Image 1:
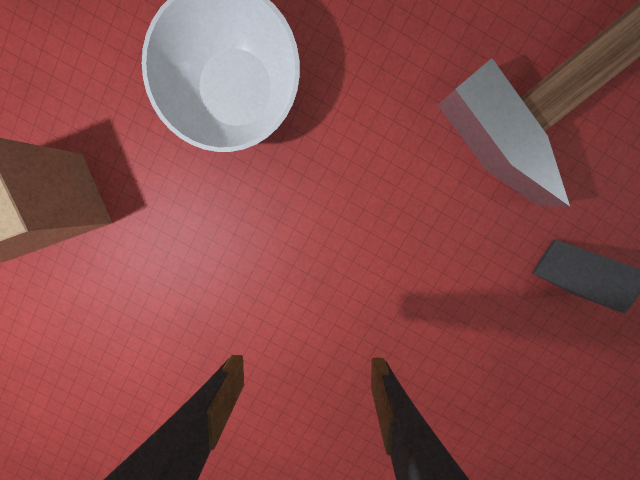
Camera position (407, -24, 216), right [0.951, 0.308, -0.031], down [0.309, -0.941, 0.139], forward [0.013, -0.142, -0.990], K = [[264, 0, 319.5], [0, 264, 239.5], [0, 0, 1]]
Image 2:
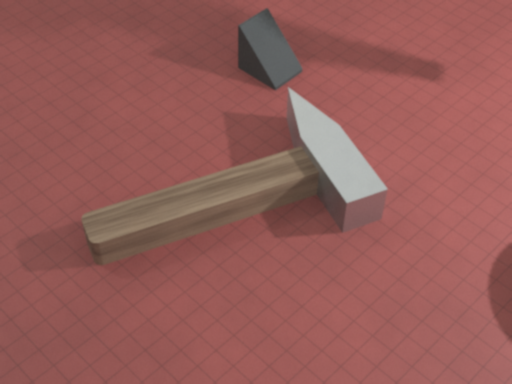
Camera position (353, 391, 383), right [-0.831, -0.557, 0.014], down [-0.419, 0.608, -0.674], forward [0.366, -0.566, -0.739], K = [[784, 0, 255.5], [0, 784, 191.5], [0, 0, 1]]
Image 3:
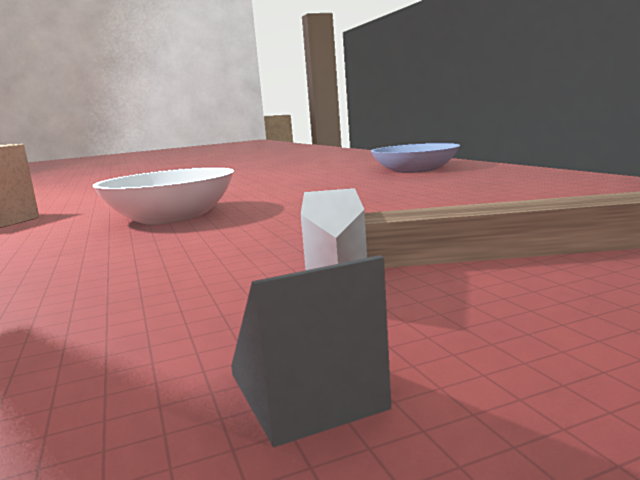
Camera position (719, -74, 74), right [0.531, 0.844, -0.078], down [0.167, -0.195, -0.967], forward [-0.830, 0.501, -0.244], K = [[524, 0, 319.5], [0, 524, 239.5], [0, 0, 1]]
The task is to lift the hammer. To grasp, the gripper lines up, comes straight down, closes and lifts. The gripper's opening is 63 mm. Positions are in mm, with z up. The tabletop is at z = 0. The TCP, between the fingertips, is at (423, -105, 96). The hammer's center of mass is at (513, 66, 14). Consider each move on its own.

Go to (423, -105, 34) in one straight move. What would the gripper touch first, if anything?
Nothing

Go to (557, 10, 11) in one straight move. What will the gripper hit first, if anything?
Nothing

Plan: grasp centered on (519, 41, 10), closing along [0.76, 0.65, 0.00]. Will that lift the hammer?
Yes.

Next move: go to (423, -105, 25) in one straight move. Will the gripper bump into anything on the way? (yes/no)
no
